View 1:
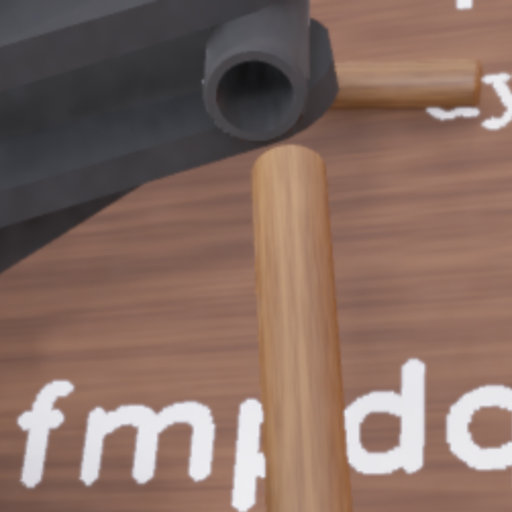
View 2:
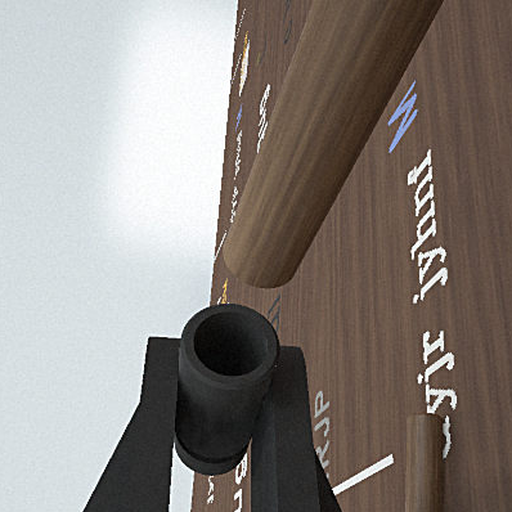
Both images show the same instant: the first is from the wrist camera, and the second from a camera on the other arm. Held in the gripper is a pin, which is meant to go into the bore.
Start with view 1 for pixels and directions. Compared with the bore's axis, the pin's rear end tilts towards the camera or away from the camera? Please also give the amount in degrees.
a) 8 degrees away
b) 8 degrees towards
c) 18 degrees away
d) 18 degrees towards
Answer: a
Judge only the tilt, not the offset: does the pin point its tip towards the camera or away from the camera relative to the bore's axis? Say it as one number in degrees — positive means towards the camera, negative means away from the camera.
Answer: +8
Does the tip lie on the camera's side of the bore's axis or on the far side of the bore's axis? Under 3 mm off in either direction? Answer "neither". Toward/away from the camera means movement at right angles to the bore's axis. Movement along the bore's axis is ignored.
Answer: neither
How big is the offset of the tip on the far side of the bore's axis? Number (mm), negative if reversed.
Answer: +1
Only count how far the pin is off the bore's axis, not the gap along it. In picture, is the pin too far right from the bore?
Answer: Yes
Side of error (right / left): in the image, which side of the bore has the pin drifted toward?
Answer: Right
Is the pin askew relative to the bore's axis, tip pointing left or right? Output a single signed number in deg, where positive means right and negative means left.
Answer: -4
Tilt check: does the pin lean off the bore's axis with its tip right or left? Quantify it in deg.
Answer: Left, 4 degrees
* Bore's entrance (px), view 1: (255, 97)
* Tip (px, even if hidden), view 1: (288, 169)
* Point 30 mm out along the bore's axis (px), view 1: (241, 324)
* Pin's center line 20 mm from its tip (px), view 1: (299, 348)
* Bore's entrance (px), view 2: (230, 343)
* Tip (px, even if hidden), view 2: (258, 261)
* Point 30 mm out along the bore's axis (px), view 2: (281, 93)
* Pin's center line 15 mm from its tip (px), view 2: (318, 128)
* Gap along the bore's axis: 10 mm
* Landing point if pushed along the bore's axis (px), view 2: (245, 317)
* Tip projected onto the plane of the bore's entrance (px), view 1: (290, 105)
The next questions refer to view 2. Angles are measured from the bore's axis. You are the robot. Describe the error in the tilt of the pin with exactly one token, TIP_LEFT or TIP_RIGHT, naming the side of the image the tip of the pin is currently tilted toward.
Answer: TIP_LEFT
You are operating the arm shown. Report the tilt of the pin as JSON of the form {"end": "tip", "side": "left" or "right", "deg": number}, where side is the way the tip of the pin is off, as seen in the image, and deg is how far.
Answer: {"end": "tip", "side": "left", "deg": 8}
